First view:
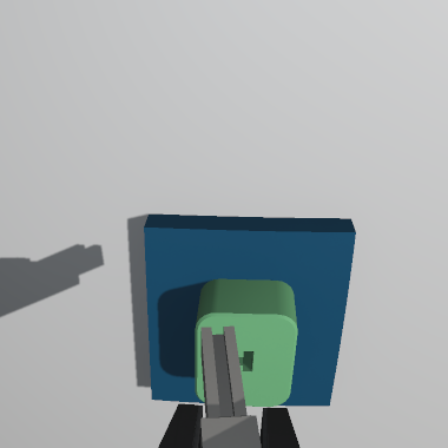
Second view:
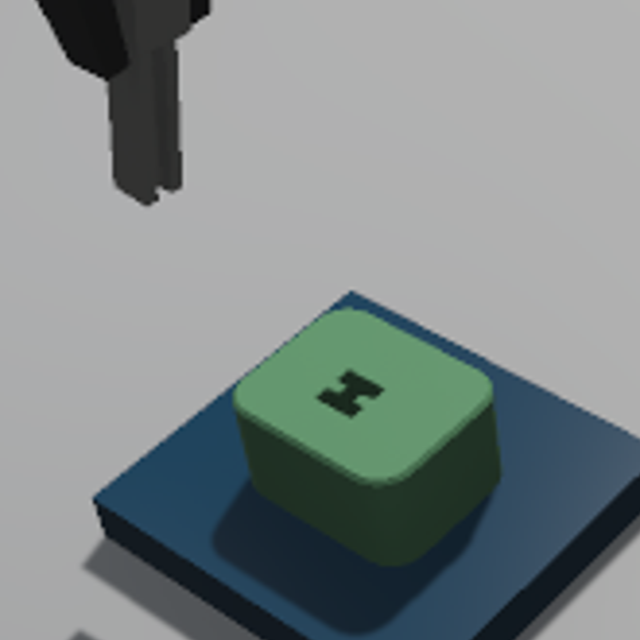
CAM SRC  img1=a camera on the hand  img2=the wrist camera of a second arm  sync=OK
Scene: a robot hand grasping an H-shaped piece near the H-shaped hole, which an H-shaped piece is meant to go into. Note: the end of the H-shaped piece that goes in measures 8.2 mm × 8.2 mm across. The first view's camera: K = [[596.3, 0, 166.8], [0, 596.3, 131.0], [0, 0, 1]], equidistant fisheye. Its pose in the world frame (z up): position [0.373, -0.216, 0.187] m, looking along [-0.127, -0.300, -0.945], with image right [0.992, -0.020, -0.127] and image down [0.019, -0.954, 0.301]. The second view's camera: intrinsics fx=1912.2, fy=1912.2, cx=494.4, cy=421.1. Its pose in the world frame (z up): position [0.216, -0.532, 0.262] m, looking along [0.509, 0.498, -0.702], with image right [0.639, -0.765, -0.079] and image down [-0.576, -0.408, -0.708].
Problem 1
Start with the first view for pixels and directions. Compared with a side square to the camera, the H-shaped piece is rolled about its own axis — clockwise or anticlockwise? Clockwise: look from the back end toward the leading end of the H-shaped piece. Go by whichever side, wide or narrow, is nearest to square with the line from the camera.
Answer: clockwise
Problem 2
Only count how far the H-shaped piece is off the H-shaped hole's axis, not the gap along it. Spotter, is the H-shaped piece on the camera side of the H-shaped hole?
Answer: Yes
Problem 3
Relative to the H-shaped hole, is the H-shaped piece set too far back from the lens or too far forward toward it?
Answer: Too far forward toward the lens, 35.3 mm.
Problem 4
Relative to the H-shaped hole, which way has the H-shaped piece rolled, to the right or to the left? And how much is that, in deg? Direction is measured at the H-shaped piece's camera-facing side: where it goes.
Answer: 0°
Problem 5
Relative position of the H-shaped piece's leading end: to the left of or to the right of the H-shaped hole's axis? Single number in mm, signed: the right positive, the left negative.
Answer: -6.7
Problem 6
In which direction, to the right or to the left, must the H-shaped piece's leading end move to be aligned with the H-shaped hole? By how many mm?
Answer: right, 6.7 mm
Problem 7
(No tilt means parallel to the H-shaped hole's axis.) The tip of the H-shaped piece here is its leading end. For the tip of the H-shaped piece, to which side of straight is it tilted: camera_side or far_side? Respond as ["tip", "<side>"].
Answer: ["tip", "camera_side"]
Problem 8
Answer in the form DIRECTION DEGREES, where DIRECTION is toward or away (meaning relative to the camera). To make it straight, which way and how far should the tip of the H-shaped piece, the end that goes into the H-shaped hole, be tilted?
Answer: away 5
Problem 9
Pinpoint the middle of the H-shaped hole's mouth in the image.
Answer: [239, 361]
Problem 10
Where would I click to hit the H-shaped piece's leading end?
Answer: [217, 338]
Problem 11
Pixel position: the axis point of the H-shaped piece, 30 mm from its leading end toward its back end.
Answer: [227, 431]
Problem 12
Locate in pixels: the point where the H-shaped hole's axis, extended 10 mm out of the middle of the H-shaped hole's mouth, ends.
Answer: [238, 381]
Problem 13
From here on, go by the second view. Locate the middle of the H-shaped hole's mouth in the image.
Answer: [350, 393]
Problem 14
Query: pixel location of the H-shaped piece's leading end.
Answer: [148, 187]
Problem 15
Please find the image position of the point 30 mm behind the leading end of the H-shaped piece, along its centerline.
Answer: [140, 33]
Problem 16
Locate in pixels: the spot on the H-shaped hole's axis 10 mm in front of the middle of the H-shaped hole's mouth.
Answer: [342, 351]
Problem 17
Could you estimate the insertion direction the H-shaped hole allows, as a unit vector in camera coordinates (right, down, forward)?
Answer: [0.08, 0.71, 0.70]
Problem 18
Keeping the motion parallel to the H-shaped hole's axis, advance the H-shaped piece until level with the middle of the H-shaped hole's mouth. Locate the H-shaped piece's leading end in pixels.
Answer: [186, 334]
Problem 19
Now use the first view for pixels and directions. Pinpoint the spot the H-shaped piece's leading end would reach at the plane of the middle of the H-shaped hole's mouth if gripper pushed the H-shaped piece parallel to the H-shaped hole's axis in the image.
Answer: [223, 270]
